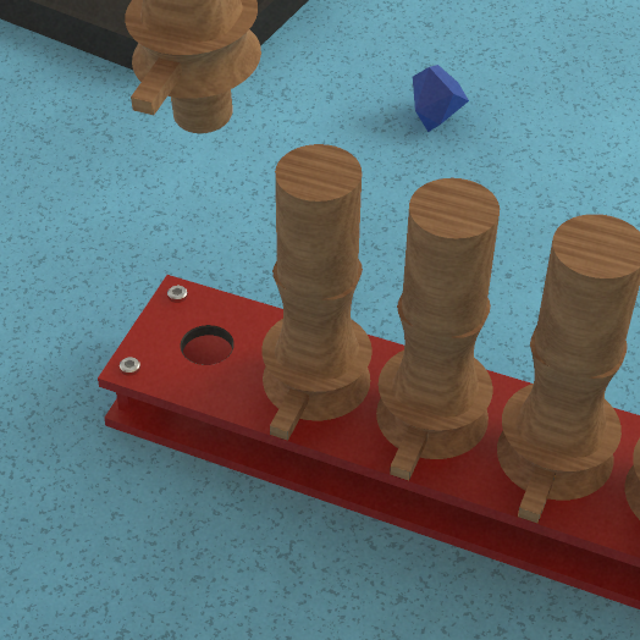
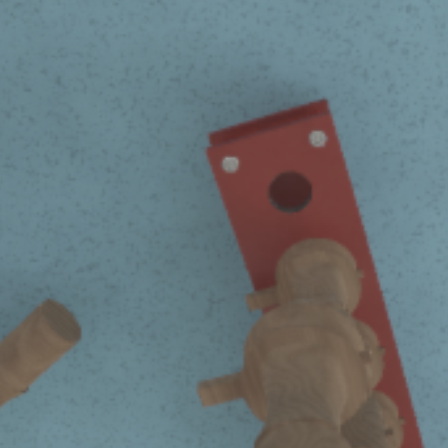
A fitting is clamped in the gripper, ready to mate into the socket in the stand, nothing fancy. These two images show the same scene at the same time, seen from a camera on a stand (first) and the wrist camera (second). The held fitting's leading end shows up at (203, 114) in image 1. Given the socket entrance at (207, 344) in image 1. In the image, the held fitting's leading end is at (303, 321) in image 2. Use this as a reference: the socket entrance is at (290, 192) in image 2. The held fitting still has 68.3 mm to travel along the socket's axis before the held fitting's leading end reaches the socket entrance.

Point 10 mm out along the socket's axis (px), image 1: (204, 314)
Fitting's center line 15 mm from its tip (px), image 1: (195, 52)
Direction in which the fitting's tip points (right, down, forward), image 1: [0.10, 0.63, 0.77]
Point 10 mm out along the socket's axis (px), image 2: (291, 205)
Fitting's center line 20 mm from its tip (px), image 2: (303, 371)
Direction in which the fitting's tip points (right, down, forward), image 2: [0.00, -0.50, 0.87]
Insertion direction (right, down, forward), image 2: [-0.05, -0.50, 0.87]
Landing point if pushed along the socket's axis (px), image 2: (290, 204)
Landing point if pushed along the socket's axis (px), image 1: (219, 351)
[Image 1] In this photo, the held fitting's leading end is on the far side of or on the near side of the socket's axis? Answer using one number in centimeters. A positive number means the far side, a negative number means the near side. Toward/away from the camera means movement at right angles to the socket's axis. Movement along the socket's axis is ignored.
-0.24
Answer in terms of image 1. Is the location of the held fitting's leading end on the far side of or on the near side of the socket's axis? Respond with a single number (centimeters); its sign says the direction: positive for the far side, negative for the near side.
-0.24
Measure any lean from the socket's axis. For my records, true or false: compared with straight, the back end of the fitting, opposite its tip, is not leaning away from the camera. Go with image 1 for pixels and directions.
True
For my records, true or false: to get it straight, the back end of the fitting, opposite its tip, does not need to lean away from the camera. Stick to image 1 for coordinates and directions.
False
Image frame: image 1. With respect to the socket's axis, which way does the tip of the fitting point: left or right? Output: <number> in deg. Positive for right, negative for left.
2
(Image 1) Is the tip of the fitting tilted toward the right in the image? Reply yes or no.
yes
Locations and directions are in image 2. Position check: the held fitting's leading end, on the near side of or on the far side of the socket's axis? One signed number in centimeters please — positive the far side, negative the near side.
0.36
